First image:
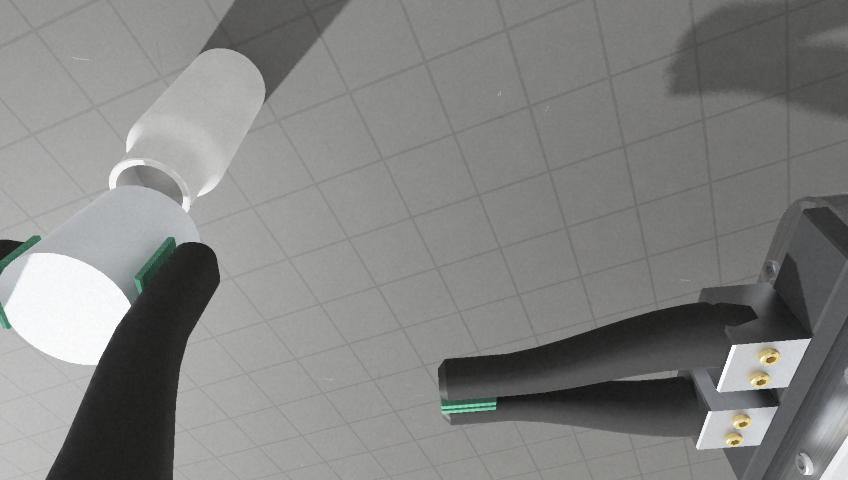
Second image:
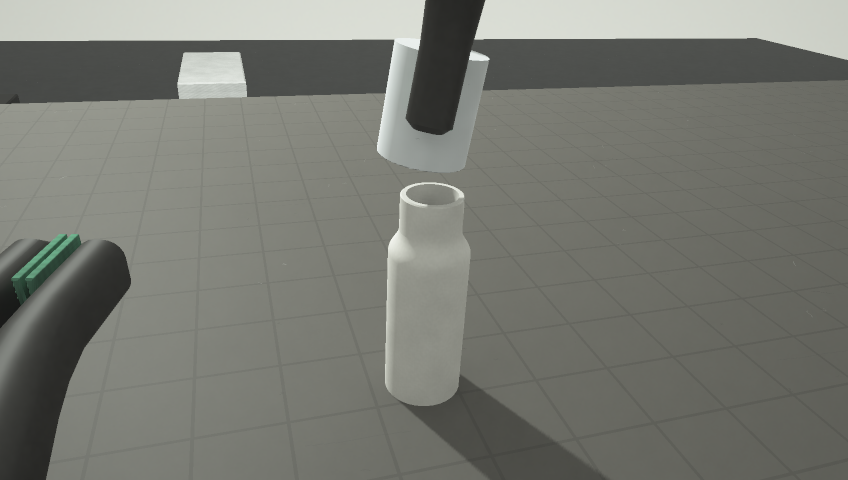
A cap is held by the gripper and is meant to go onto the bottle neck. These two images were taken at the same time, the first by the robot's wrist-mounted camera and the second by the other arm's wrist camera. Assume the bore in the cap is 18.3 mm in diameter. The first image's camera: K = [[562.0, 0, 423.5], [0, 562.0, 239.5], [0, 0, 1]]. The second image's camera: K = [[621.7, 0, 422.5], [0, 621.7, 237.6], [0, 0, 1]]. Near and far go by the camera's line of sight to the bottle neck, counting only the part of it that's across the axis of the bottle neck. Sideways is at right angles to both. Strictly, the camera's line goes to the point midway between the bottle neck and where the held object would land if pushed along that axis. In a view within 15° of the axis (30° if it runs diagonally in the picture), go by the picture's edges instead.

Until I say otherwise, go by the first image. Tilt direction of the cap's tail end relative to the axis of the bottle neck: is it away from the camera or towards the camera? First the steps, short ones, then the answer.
If it were straight, the cap would be seen about 43° from end-on
It's seen about 40° from end-on
Its tail end leans 43 - 40 = 3° towards the camera, so its leading end points away from the camera
Final answer: Towards

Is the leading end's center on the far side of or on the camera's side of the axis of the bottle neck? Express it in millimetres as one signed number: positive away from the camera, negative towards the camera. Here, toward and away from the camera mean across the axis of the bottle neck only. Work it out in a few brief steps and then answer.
The first image: leading end at (146, 235), bottle neck at (149, 193)
The second image: leading end at (420, 157), bottle neck at (432, 194)
Let g be the gap along the axis, d the offset away from the first image's camera, and s the offset to the right in the first image
s ≈ 4.0 mm
In the first image it looks 7.5 mm out along the axis: 0.64 g + 0.77 d - 0.02 s = 7.5
In the second image it looks 8.9 mm out along the axis: 0.92 g + 0.27 d - 0.28 s = 8.9
Solving: g = 10.6 mm, d = 1.0 mm
Final answer: 1.0

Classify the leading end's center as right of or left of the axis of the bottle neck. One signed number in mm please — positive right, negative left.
4.0

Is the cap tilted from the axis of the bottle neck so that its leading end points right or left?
Right
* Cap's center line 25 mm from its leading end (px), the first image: (72, 307)
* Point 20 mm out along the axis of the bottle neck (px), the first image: (108, 250)
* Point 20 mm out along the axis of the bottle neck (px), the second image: (437, 118)
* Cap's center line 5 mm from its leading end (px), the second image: (424, 137)
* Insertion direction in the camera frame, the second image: [-0.05, 0.89, 0.46]
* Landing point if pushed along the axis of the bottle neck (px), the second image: (419, 197)
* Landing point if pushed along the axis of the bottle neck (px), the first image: (165, 206)

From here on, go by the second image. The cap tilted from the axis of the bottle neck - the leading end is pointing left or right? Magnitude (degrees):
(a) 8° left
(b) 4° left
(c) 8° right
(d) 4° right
a

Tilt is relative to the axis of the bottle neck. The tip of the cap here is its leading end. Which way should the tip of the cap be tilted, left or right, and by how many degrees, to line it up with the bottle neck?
Right, 8 degrees
